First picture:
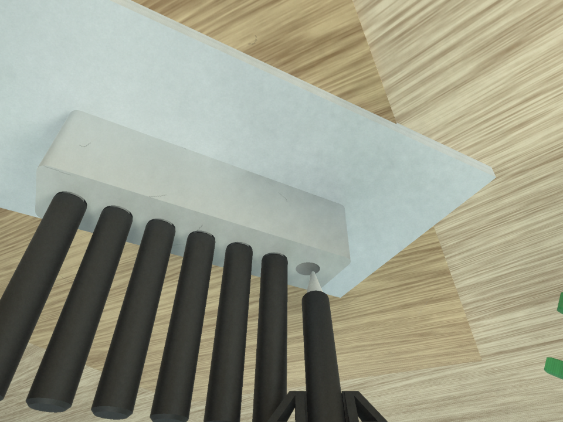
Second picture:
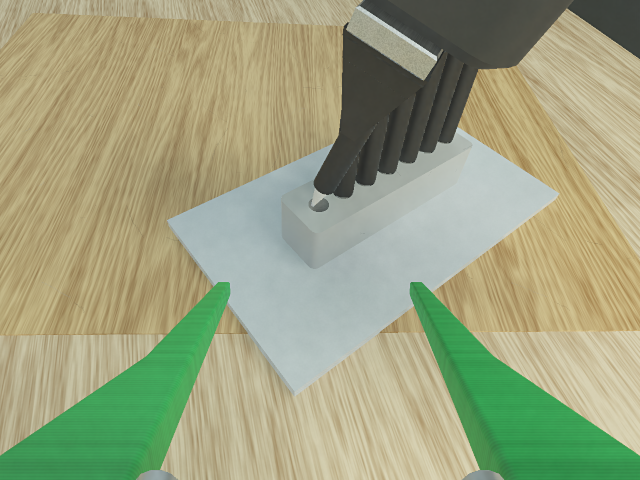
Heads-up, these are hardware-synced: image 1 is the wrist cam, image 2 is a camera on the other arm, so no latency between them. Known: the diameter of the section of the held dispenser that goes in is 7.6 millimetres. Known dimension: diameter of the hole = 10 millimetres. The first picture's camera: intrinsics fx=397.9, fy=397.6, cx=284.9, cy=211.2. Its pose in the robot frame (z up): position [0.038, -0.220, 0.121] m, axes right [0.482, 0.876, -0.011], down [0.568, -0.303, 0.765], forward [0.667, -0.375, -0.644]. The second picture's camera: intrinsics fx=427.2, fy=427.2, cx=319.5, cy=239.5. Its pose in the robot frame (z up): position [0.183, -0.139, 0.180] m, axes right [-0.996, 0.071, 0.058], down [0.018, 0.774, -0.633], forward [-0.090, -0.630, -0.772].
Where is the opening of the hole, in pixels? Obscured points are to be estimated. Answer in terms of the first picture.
[307, 268]
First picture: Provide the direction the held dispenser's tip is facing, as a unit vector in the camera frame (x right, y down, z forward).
[0.00, -0.52, 0.85]
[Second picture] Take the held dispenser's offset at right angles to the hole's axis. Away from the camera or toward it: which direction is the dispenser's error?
Toward the camera.
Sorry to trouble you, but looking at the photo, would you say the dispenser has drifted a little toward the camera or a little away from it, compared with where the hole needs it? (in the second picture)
toward
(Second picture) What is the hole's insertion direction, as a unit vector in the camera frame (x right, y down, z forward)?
[-0.06, 0.63, 0.77]
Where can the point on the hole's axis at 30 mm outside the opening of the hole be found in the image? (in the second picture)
[322, 155]
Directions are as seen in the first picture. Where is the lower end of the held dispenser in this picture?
[312, 272]
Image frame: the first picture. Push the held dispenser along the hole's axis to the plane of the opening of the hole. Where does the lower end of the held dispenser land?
[312, 271]
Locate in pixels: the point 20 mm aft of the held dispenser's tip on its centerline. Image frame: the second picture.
[327, 180]
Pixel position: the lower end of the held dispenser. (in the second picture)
[312, 205]
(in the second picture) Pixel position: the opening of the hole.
[318, 204]
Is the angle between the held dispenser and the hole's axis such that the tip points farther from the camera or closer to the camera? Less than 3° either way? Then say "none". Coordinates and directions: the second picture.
Farther
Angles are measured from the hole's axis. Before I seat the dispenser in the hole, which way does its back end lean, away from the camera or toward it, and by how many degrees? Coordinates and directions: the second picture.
Toward the camera, by 7.7 degrees.
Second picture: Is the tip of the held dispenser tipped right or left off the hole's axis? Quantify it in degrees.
16.8° left
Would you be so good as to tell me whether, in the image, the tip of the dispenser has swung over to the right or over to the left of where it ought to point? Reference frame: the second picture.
It has swung 16.8° over to the left.
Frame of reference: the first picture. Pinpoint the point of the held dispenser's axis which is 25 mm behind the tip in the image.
[316, 317]
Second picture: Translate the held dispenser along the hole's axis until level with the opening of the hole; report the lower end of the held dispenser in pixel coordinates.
[312, 205]
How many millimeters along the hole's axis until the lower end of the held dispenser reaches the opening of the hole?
0.4 mm
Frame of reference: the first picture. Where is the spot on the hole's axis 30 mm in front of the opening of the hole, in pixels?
[309, 339]
